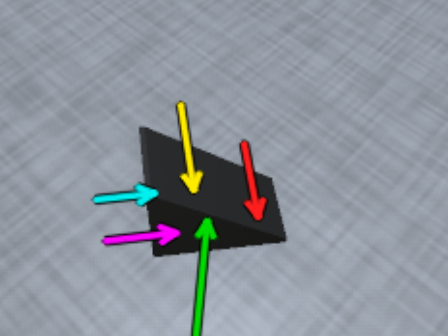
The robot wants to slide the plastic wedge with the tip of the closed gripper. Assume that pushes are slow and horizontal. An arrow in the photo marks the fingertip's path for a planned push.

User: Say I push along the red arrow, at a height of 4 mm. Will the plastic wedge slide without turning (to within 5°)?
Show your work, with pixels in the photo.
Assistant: The push goes from (244, 143) to (258, 216).
In the photo, it goes mostly down.
The center of mass is at (196, 200). Projected to the push's height, it's at (195, 215).
The push's line passes right of the center of mass.
Pushing down, right of the center of mass, turns it clockwise.
Answer: No
